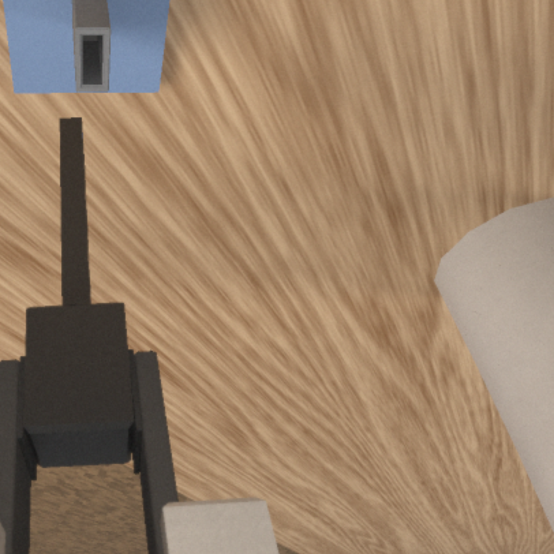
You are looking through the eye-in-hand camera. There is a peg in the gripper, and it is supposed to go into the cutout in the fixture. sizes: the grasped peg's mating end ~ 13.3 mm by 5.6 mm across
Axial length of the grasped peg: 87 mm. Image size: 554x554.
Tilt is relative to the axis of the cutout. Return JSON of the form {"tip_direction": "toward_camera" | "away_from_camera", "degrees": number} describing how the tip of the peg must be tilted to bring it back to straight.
{"tip_direction": "away_from_camera", "degrees": 3}
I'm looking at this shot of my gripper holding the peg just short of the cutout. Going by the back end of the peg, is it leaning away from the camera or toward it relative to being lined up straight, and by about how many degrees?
Away from the camera, 3°
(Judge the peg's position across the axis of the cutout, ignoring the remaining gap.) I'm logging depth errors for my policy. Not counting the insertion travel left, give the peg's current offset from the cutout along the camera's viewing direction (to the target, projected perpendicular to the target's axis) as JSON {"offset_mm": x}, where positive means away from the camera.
{"offset_mm": -0.7}
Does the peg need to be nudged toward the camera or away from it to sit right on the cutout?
Away from it
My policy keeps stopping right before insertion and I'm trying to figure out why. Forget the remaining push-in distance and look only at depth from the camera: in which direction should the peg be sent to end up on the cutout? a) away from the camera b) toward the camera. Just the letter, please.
a
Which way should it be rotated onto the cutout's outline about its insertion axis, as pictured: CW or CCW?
CW
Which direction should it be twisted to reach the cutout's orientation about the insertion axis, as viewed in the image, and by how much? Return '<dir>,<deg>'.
clockwise,3
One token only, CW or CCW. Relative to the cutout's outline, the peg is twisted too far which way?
CCW
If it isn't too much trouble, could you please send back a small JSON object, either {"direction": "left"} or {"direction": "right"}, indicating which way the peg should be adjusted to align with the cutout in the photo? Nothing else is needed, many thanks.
{"direction": "right"}
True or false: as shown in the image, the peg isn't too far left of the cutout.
False
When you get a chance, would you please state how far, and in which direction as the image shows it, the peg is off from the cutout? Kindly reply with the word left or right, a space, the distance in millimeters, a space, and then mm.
left 7.0 mm
